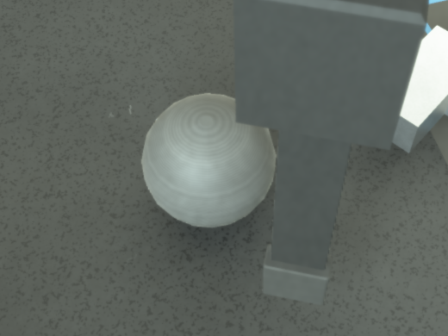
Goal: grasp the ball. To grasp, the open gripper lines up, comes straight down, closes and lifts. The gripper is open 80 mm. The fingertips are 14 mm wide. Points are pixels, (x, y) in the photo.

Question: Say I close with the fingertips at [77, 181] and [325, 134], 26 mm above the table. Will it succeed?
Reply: Yes.
